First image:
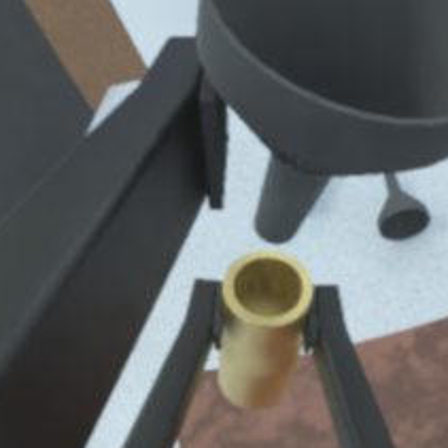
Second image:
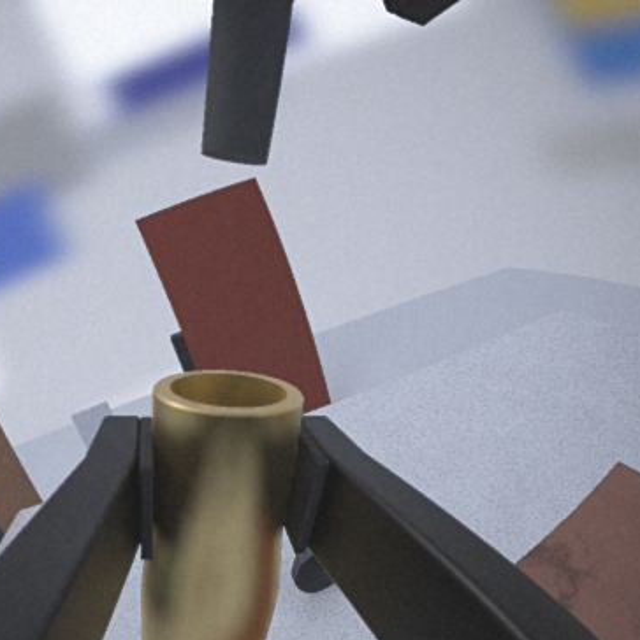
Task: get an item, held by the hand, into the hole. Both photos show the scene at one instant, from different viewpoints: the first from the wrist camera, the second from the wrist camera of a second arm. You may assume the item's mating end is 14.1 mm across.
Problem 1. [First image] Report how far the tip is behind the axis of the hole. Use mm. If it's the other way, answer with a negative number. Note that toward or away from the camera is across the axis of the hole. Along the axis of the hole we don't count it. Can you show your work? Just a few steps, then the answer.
The first image: tip at (275, 224), hole at (268, 286)
The second image: tip at (234, 158), hole at (228, 388)
Let g be the gap along the axis, d the offset away from the first image's camera, and s the offset to the right in the first image
s ≈ -0.4 mm
In the first image it looks 15.9 mm out along the axis: 0.46 g + 0.89 d = 15.9
In the second image it looks 39.3 mm out along the axis: 0.96 g + 0.28 d + 0.03 s = 39.3
Solving: g = 42.1 mm, d = -3.9 mm
Answer: -3.9
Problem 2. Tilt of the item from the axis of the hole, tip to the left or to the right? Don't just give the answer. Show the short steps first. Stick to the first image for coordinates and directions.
Tip at (275, 224)
50 mm back along its center line: (328, 97)
If it were straight, that would be at (295, 68)
The difference has a component of 35.6 px to the right
At about 5.59 px/mm, that's 35.6 / 5.59 = 6.4 mm
Its rear end leans asin(6.4 / 50) = 7° that way, so its tip points to the left
Answer: Left
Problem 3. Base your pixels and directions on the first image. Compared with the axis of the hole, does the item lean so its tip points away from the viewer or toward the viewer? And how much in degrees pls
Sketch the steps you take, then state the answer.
Tip at (275, 224)
50 mm back along its center line: (328, 97)
If it were straight, that would be at (295, 68)
The difference has a component of 21.7 px toward the viewer
At about 3.49 px/mm, that's 21.7 / 3.49 = 6.2 mm
Its rear end leans asin(6.2 / 50) = 7° that way, so its tip points away from the viewer
Answer: 7° away
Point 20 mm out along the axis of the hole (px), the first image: (272, 255)
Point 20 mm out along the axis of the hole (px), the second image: (233, 282)
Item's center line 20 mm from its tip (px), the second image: (246, 56)
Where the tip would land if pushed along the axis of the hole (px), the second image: (228, 394)
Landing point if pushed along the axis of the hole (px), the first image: (265, 296)
